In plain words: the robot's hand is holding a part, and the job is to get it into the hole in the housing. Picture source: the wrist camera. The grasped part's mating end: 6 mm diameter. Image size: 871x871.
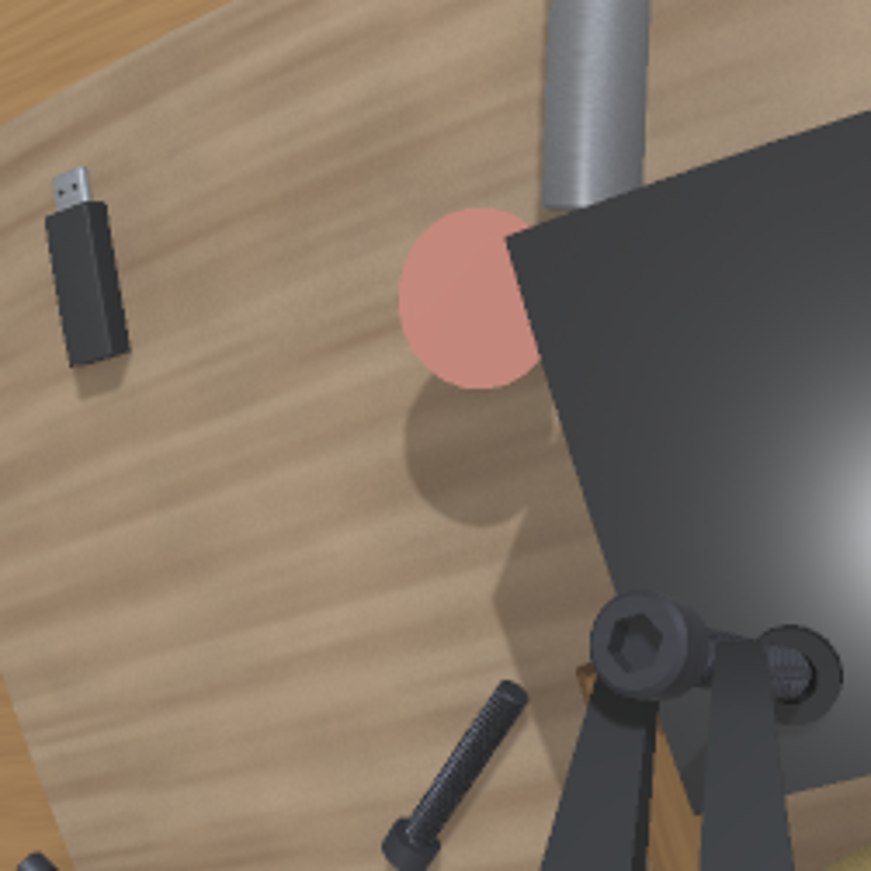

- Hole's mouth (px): (790, 677)
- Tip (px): (786, 674)
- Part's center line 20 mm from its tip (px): (722, 661)
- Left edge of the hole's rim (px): (762, 676)
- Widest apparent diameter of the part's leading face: 51 px
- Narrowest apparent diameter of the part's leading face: 48 px
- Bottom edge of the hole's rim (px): (790, 704)
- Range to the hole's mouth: 15.5 cm
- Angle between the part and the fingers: 64°
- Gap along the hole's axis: 2.4 mm
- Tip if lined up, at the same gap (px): (786, 684)
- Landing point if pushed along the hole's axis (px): (790, 668)

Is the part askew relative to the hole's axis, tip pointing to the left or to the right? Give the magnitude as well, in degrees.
Right, 8°

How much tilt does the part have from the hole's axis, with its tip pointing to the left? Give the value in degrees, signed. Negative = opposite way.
-8

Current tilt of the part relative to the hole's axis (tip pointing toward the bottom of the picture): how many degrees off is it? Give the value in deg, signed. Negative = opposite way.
20

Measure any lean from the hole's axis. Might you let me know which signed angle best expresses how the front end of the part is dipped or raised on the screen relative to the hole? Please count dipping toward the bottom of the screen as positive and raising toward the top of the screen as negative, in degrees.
+20°

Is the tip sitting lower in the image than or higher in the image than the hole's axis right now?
Higher
